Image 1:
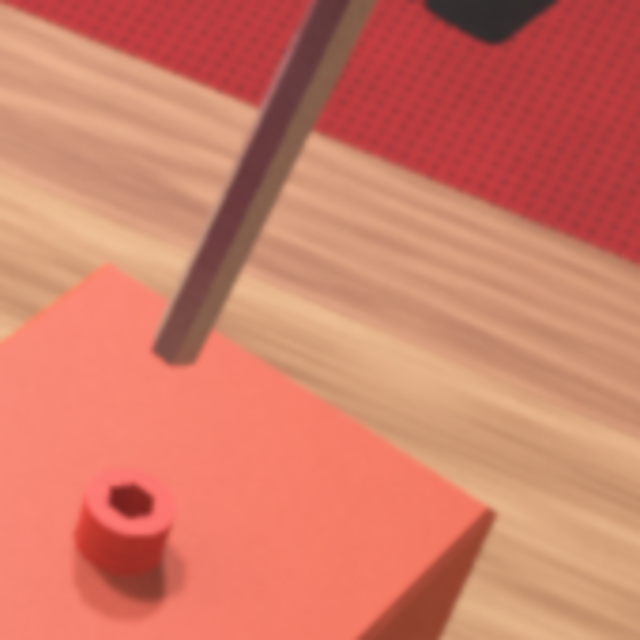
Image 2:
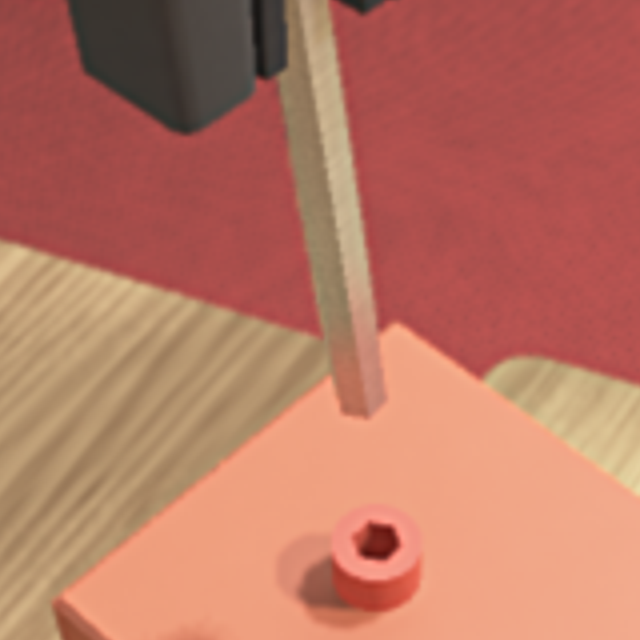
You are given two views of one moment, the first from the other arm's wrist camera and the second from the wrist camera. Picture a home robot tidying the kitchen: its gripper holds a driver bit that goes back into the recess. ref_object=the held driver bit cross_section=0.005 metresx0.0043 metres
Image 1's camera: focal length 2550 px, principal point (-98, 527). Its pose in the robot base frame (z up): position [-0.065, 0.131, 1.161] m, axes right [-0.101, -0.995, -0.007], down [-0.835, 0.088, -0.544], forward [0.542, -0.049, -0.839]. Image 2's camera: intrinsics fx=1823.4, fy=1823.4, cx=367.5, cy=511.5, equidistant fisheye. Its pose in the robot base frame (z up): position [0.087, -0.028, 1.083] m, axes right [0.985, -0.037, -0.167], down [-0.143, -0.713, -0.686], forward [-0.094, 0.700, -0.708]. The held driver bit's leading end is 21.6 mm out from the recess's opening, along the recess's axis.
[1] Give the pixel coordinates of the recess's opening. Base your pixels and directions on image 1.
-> (131, 501)

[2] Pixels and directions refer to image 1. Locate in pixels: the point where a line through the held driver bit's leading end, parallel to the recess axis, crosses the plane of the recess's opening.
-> (124, 511)

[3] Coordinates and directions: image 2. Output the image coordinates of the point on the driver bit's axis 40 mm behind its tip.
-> (309, 97)

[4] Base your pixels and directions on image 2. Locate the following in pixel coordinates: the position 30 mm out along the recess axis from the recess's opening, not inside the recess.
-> (377, 346)

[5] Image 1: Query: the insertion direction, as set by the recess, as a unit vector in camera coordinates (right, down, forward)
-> [-0.14, 0.68, 0.72]

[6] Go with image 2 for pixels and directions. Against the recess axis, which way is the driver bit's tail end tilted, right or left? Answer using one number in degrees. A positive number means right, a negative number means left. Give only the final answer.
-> -5

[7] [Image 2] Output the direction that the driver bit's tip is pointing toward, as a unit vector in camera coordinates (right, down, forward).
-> [0.09, 0.49, 0.86]

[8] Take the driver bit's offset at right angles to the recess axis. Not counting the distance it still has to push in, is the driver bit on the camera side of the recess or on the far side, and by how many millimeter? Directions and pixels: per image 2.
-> On the far side, 1 mm.

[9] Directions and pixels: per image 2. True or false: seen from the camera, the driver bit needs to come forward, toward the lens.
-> True

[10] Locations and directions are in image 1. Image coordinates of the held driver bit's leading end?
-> (173, 351)

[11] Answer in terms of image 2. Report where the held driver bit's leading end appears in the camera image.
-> (361, 399)

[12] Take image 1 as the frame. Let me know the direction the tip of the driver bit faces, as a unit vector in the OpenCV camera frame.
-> [-0.24, 0.60, 0.76]

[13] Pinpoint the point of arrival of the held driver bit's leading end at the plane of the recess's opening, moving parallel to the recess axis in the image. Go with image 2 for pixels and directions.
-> (362, 534)

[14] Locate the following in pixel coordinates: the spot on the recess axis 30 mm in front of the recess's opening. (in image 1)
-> (200, 272)

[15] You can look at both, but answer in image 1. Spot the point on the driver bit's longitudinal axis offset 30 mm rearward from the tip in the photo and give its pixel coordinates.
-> (288, 114)

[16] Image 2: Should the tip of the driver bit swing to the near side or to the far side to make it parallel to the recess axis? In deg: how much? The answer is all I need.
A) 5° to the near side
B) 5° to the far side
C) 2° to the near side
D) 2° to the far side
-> A

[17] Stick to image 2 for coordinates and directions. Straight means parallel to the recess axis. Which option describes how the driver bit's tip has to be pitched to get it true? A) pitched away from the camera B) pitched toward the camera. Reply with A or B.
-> B

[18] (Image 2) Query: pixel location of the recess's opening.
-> (376, 541)
